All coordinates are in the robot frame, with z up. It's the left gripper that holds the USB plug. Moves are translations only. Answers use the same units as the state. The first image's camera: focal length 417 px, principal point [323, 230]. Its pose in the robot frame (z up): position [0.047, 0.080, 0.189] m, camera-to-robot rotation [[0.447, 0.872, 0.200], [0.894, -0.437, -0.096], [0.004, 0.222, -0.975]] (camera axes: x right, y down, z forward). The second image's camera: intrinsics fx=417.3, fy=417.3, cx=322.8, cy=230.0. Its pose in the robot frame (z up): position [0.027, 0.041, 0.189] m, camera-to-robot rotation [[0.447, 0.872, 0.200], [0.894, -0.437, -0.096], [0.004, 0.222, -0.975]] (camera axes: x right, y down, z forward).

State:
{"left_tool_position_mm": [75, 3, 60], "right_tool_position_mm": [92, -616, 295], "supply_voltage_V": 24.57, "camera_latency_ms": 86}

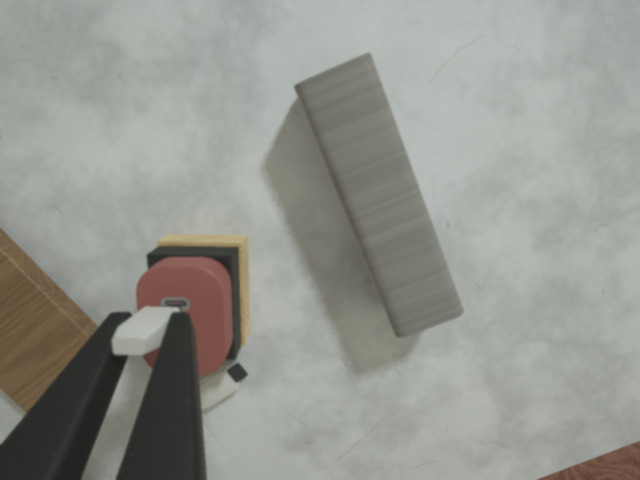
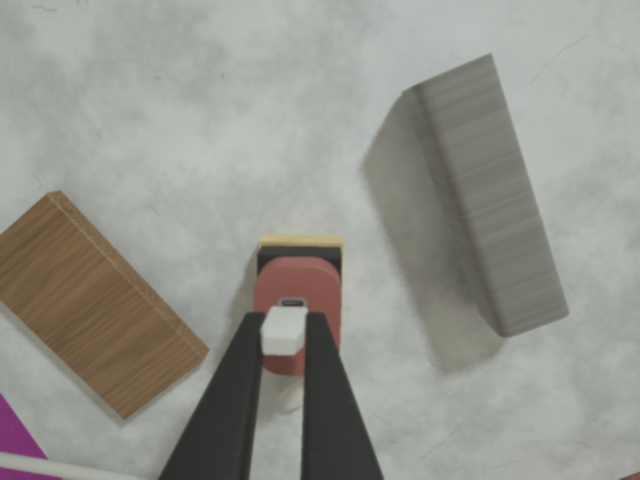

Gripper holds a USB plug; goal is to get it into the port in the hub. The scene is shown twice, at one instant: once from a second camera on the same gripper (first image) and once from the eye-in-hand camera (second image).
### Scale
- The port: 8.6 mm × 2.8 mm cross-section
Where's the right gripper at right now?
[92, -616, 295]
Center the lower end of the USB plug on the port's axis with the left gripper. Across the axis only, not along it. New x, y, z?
[75, 3, 60]
